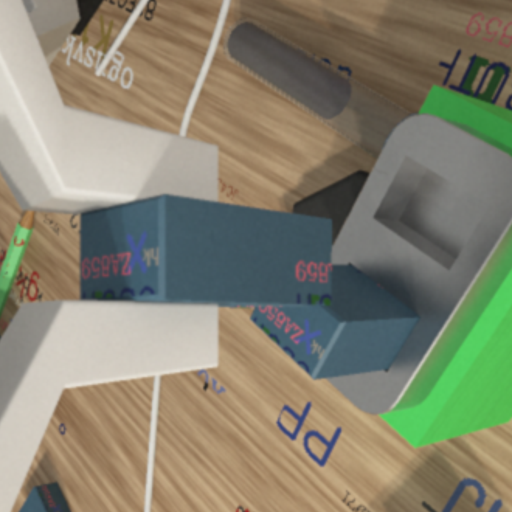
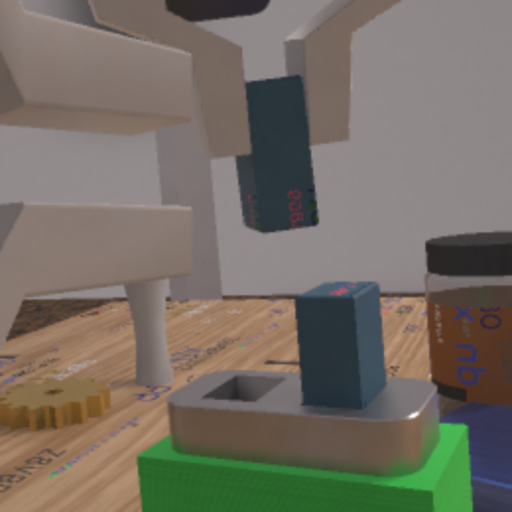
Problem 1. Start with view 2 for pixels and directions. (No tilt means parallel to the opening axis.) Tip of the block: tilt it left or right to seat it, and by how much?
Left by 2°
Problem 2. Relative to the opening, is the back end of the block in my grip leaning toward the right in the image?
No
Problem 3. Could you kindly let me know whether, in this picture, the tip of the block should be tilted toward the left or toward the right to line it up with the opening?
The tip should be tilted toward the left.
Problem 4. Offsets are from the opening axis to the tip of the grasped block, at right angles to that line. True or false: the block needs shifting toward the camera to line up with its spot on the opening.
False
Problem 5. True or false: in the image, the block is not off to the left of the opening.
True
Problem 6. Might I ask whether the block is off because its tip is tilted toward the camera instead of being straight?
No
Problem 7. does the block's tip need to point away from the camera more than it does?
no
